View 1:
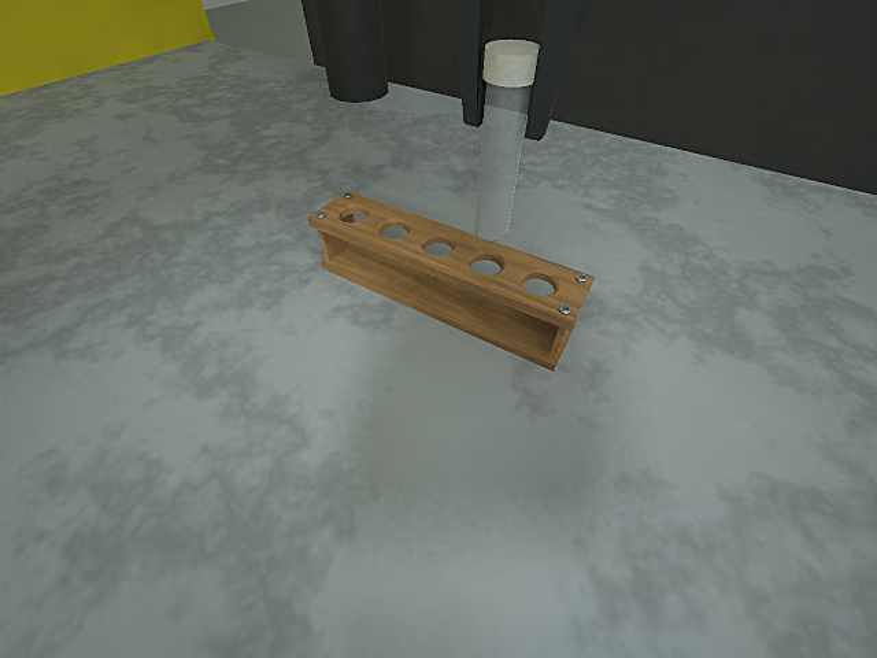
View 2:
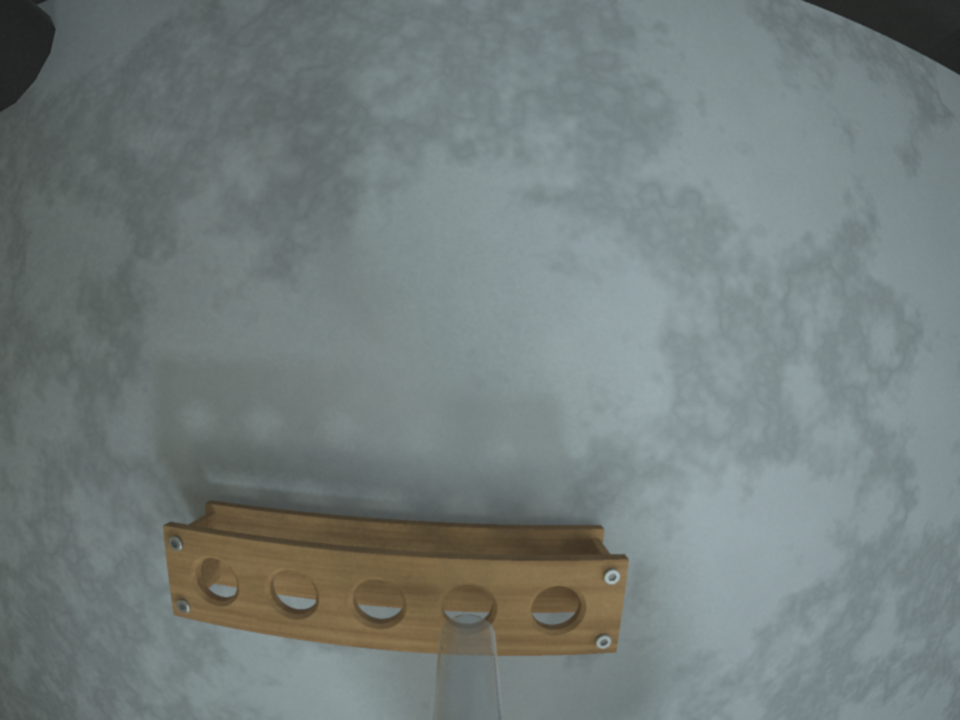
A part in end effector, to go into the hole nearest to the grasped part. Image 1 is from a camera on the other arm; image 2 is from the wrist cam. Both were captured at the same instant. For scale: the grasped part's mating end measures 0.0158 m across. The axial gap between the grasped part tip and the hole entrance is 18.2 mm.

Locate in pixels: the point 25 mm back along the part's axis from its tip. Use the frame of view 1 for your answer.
[496, 183]
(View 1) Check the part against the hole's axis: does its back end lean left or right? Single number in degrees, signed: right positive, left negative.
0
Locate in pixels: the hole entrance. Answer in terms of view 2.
[467, 609]
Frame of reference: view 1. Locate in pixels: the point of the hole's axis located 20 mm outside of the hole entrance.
[490, 229]
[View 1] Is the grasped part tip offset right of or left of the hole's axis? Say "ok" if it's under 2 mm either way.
ok
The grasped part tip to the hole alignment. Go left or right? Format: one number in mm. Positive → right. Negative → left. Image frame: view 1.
0
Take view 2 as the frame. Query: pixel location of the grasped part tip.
[467, 636]
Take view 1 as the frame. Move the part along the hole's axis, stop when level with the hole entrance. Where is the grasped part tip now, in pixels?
[487, 262]
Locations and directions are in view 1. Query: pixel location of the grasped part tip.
[490, 232]
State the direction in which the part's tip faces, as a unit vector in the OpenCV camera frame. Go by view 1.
[0.00, 0.65, 0.76]
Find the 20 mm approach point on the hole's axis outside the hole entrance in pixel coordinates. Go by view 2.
[466, 640]
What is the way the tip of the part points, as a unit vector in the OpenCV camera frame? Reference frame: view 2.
[-0.02, 0.01, 1.00]
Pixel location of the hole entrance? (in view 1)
[486, 262]
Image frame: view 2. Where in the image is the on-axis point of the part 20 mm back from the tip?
[467, 673]
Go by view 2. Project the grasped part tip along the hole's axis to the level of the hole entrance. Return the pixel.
[467, 608]
